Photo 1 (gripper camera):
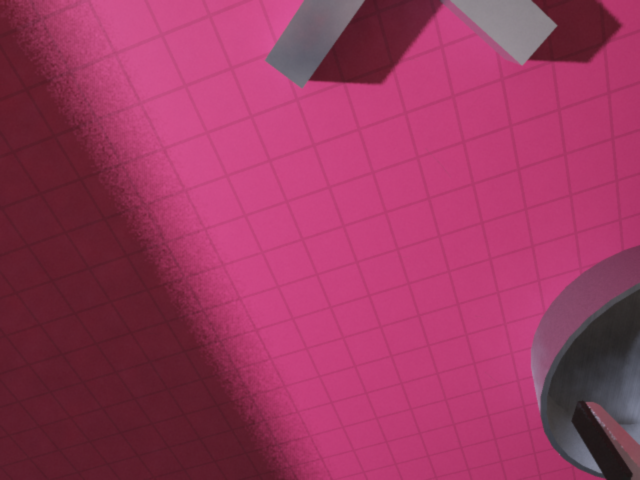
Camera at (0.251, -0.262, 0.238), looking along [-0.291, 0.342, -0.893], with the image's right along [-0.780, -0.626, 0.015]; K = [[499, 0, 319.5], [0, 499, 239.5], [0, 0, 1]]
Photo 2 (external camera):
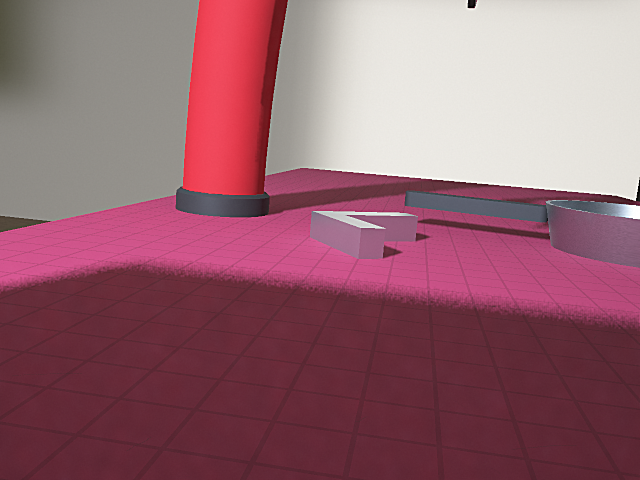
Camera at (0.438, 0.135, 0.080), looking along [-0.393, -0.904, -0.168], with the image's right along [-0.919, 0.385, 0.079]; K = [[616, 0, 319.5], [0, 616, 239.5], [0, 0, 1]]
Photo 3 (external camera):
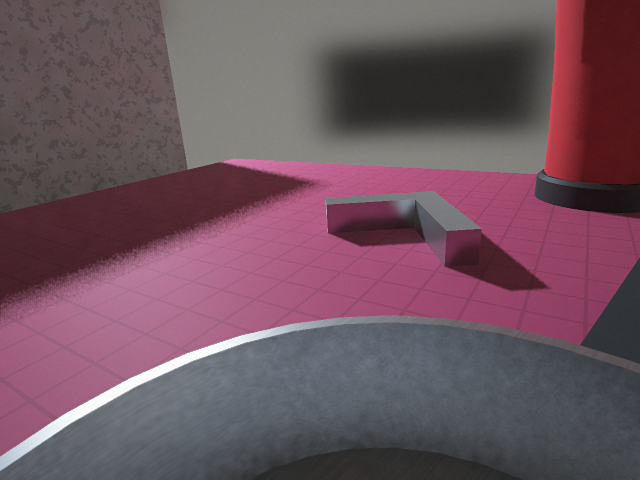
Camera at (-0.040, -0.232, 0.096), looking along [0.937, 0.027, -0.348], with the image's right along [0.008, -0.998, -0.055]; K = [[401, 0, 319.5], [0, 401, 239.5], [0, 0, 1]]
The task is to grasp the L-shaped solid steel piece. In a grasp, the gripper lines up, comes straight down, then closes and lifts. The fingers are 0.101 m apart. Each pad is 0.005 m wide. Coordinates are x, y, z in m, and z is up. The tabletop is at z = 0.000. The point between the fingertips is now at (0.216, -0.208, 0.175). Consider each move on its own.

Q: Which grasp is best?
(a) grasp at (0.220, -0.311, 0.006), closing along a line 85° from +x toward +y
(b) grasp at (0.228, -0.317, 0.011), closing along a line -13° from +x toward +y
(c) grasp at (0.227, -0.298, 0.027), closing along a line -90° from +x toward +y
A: (a)
